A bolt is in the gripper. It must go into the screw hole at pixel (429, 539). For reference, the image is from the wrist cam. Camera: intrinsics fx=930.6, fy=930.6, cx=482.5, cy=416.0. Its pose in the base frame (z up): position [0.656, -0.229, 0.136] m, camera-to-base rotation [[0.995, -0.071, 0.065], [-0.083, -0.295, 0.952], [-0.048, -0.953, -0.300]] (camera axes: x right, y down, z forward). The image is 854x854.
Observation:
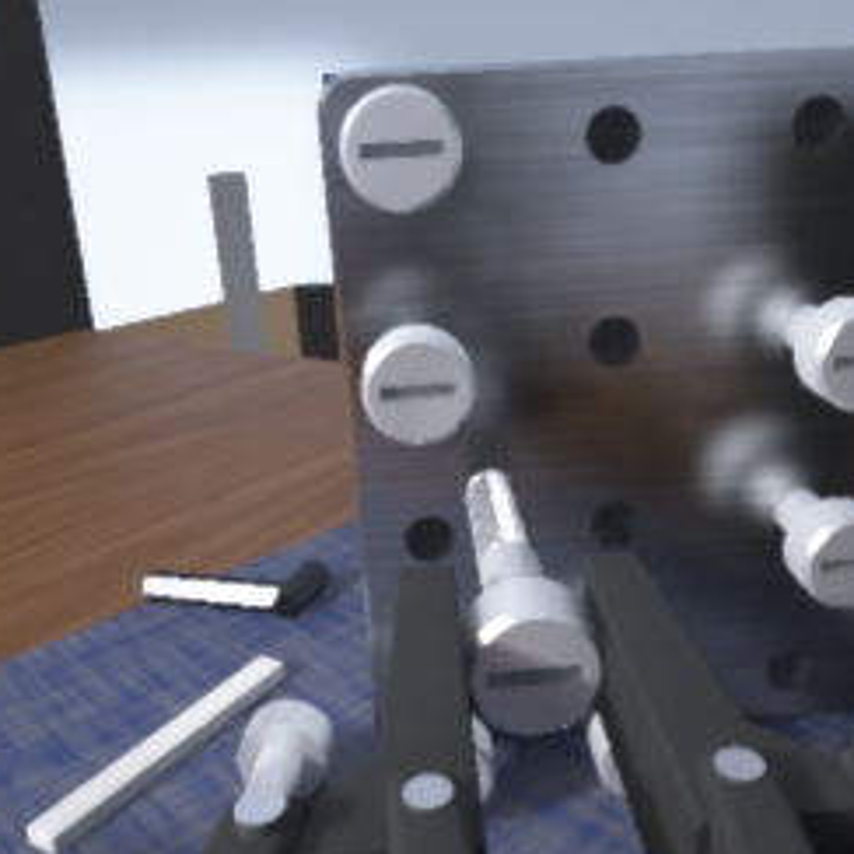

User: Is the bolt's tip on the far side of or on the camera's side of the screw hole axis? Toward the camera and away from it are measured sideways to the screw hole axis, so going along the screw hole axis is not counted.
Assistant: Camera's side
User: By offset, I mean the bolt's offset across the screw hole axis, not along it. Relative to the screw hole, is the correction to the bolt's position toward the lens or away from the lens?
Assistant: Away from the lens
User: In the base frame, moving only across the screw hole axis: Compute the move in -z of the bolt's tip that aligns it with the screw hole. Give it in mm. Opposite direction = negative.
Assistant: 12.3
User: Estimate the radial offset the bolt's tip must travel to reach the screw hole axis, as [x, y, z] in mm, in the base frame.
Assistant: [-12.7, 0.0, -12.3]
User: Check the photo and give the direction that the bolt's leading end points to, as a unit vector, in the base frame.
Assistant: [0.00, 1.00, 0.00]
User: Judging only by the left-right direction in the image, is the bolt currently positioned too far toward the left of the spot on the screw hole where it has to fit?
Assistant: No
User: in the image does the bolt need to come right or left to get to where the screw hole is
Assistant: left
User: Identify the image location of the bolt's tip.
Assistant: [491, 493]
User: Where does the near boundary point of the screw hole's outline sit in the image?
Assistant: [425, 516]
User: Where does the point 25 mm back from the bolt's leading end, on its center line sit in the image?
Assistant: [504, 548]
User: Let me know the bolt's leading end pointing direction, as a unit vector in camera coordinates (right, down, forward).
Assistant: [-0.08, -0.30, 0.95]
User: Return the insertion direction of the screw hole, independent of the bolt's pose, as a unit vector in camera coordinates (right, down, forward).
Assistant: [-0.08, -0.30, 0.95]
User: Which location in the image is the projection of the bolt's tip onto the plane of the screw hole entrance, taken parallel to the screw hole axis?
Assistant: [487, 479]
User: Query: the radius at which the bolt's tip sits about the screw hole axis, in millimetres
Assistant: 17.6
